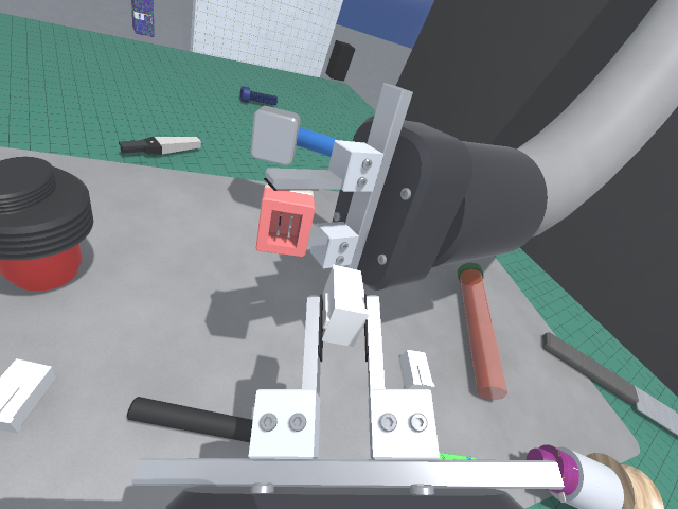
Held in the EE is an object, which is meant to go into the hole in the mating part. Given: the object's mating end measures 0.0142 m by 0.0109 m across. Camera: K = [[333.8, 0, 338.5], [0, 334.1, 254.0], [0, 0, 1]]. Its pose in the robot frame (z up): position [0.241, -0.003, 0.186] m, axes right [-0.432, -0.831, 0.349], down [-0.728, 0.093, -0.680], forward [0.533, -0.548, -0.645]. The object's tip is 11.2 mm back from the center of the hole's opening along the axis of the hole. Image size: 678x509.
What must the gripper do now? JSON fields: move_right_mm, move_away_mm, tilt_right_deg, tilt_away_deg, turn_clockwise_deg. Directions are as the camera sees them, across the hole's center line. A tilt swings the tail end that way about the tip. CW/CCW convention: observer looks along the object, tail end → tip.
{"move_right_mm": -20.2, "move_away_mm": -18.3, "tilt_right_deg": 4, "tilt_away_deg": -1, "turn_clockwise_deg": -4}
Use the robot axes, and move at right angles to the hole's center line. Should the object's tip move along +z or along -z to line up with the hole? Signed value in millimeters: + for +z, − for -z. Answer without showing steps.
10
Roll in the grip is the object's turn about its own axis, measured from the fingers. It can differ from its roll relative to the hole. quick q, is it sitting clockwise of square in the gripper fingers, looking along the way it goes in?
yes
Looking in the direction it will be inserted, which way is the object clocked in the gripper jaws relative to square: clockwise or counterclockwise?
Clockwise
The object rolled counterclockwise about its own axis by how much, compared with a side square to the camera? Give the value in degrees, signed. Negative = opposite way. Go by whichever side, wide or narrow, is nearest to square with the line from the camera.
-20
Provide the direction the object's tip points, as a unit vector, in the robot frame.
[0.86, -0.48, -0.17]
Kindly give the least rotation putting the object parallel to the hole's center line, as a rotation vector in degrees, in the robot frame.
[2, 1, 4]
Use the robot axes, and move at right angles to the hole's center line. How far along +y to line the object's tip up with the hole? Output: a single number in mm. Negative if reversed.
22
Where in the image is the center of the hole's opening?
[284, 229]
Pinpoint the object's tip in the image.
[341, 281]
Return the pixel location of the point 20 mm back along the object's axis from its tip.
[343, 318]
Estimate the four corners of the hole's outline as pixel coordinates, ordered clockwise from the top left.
[271, 209], [302, 214], [296, 248], [267, 243]
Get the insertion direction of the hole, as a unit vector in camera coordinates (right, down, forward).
[-0.11, -0.54, 0.83]
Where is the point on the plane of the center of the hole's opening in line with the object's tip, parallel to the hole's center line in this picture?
[338, 264]
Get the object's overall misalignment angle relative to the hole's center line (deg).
4°
